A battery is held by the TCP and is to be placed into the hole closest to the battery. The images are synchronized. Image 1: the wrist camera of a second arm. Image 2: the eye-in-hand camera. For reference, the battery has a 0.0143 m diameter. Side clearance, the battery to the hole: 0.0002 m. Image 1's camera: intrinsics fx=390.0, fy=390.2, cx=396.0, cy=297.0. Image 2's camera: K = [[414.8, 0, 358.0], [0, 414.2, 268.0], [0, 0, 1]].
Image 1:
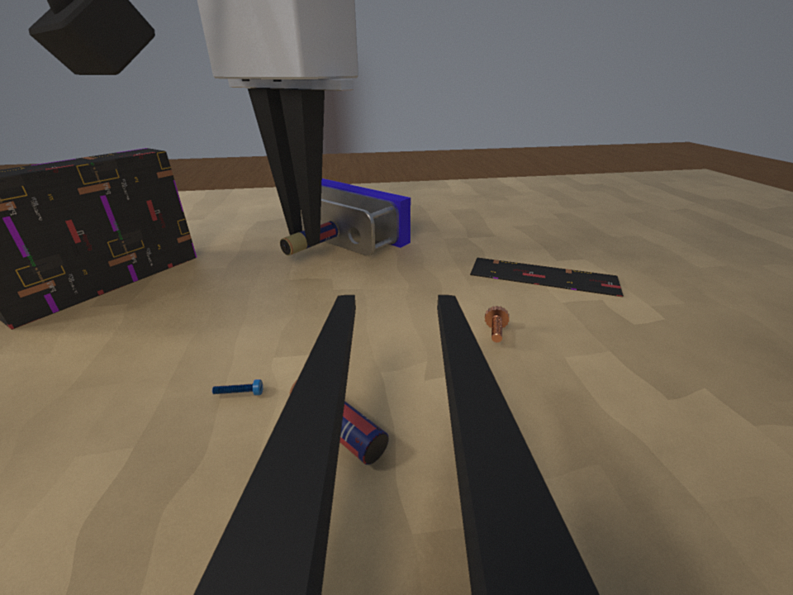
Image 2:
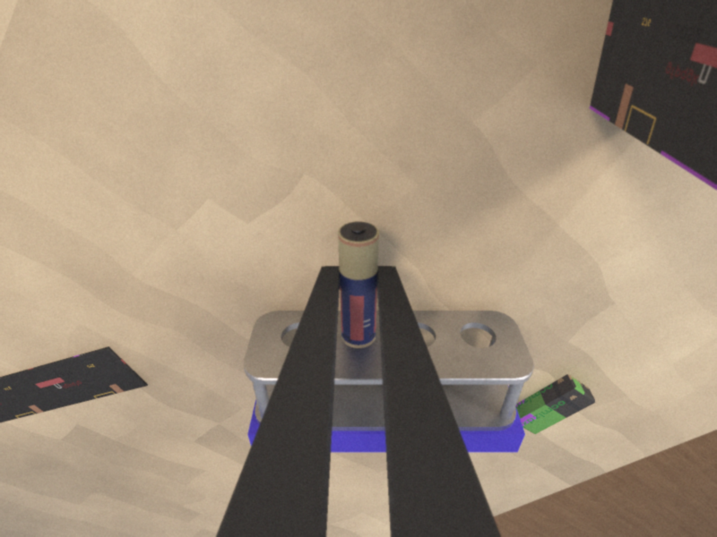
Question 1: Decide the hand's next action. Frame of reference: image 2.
It's lined up and straight, so push it straight in.
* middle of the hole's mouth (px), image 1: [333, 228]
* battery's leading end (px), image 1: [332, 229]
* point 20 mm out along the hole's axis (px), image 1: [315, 235]
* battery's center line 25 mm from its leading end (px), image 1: [310, 237]
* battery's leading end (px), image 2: [358, 333]
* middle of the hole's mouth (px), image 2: [358, 334]
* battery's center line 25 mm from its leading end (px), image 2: [358, 286]
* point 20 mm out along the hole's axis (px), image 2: [358, 298]
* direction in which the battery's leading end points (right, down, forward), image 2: [0.00, 0.80, 0.60]
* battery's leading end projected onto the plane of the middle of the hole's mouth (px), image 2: [358, 334]
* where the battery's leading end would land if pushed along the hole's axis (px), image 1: [333, 228]
